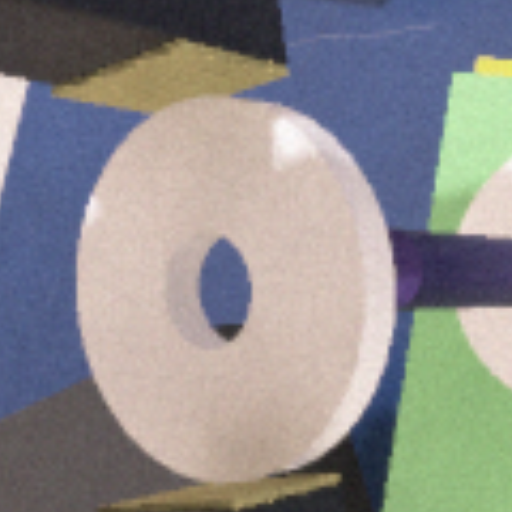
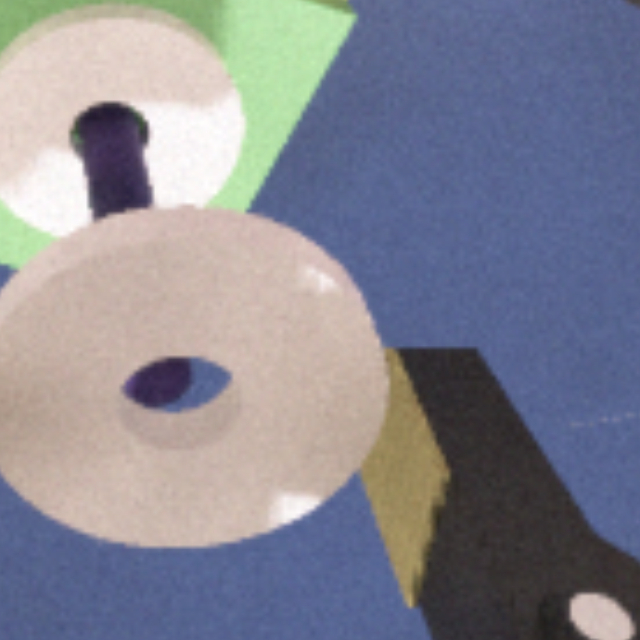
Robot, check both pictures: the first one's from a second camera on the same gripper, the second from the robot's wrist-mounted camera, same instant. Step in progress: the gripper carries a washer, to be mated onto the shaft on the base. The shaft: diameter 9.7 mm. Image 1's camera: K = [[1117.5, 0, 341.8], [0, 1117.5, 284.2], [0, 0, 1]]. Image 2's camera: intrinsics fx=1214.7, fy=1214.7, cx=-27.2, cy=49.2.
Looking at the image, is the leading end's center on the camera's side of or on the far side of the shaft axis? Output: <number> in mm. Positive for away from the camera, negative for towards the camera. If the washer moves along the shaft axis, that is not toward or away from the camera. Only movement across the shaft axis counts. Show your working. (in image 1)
Image 1: leading end at [240, 288], shaft at [377, 269]
Image 2: leading end at [173, 366], shaft at [155, 389]
Let g be the gap along the axis, d the offset away from image 1's camera, and s the offset downward in image 1
s ≈ 2.3 mm
In image 1 it looks 15.6 mm out along the axis: 0.54 g + 0.84 d - 0.01 s = 15.6
In image 2 it looks -2.1 mm out along the axis: 0.71 g - 0.66 d - 0.26 s = -2.1
Solving: g = 9.5 mm, d = 12.5 mm
Final answer: 12.5
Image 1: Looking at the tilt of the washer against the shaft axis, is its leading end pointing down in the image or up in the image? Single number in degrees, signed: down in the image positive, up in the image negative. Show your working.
Leading end at [240, 288]
10 mm back along its center line: [178, 292]
If it were straight, that would be at [180, 288]
The difference has a component of 3.7 px down in the image
At about 9.36 px/mm, that's 3.7 / 9.36 = 0.4 mm
Its back end leans asin(0.4 / 10) = 2° that way, so its leading end points up in the image
Final answer: -2
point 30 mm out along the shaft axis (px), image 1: [201, 265]
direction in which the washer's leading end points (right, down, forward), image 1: [0.58, -0.04, 0.81]
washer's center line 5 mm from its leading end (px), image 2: [179, 399]
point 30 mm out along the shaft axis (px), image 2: [196, 611]
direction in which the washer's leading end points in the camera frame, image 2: [0.04, -0.46, 0.89]
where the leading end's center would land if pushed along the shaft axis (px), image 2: [161, 308]
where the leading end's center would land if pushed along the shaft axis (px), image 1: [290, 288]
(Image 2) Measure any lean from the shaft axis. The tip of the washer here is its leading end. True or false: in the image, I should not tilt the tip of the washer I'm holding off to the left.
False
